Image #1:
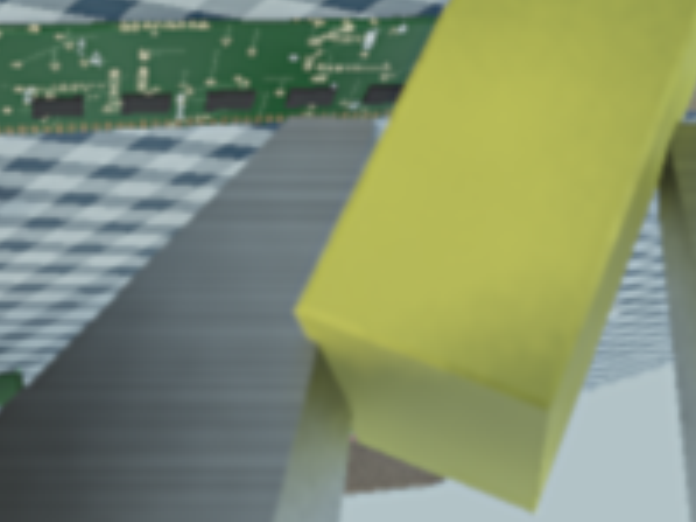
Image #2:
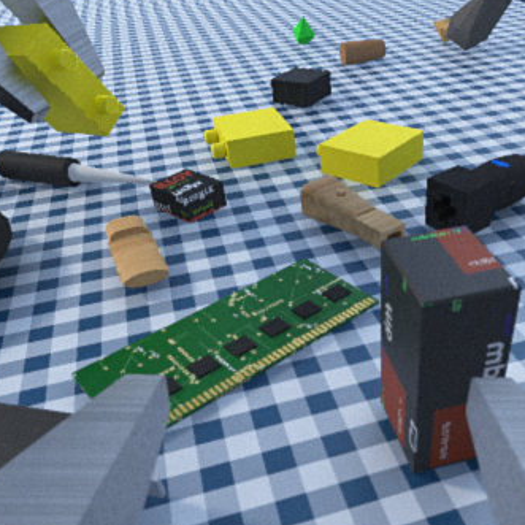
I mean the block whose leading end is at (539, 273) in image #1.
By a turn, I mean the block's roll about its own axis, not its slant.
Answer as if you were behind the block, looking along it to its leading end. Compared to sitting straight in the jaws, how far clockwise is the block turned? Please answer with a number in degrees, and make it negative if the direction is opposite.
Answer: +21
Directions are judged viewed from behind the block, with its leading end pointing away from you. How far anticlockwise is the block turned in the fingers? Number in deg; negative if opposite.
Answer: -21
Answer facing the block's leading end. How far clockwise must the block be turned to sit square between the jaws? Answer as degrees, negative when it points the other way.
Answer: +21
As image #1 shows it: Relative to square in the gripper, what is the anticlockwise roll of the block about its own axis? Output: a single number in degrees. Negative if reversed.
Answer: -21
